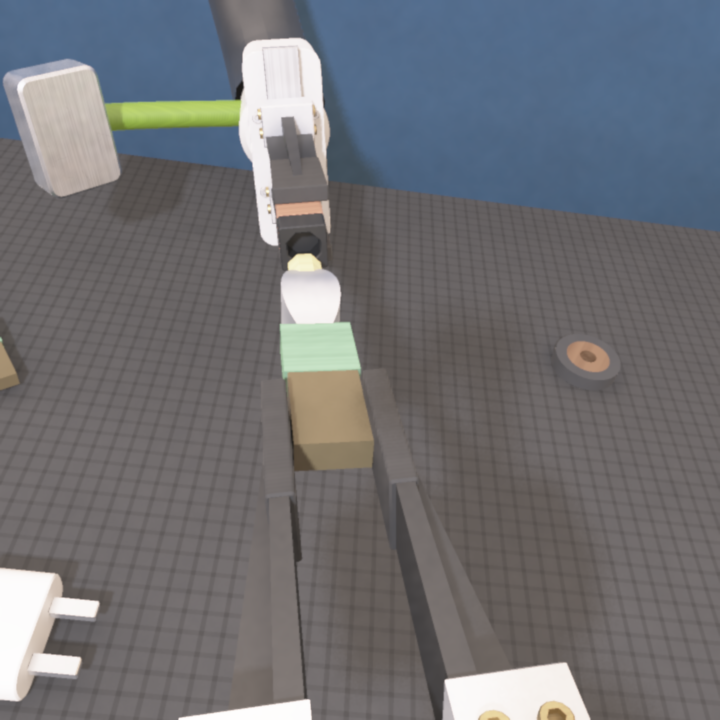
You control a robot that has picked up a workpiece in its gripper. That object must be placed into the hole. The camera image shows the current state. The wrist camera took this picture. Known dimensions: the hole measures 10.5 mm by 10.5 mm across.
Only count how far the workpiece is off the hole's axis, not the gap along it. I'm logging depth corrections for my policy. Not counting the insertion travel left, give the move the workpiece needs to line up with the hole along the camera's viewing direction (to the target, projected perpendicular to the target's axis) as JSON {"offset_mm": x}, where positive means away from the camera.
{"offset_mm": -1.5}
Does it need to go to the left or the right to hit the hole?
right
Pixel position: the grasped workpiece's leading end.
[304, 267]
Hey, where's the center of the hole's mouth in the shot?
[303, 248]
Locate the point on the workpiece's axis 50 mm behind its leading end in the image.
[318, 358]
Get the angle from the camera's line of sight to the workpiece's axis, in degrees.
27°
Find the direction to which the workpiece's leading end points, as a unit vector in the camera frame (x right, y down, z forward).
[-0.14, -0.56, 0.81]
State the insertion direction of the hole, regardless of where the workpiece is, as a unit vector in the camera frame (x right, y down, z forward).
[-0.14, -0.56, 0.81]
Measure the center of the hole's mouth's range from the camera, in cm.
23.6 cm
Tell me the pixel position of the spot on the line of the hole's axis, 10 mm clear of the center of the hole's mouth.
[306, 262]
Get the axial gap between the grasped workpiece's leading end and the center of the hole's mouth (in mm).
10.5 mm
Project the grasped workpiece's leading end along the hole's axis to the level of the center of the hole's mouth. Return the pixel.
[301, 252]
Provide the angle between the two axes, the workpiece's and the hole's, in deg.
0°
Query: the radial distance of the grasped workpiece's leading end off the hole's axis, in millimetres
1.8 mm
